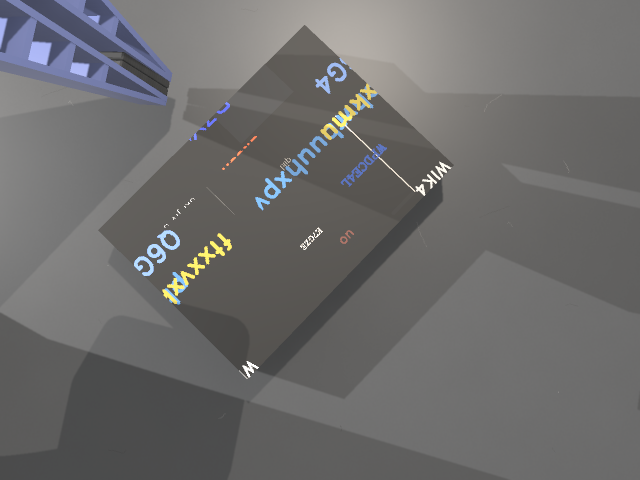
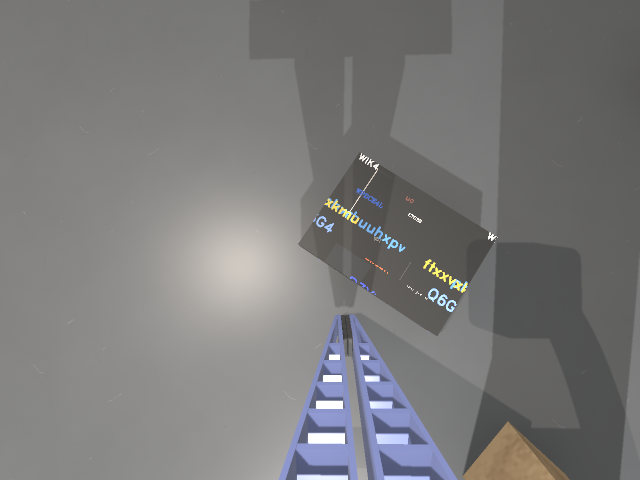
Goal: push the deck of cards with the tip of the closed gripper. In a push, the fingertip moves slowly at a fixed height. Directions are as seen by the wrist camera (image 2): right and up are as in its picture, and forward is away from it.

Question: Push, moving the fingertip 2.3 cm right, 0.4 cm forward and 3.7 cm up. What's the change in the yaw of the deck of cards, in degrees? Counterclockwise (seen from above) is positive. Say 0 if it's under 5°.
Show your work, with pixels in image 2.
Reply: The push goes from (344, 323) to (381, 259).
In image 2, it goes mostly up.
The center of mass is at (393, 242).
The push's line passes through the center of mass.
Pushing up, through the center of mass, slides it with almost no turn.
Answer: 0

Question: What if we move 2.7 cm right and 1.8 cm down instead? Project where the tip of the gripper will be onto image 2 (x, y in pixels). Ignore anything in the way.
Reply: (390, 352)
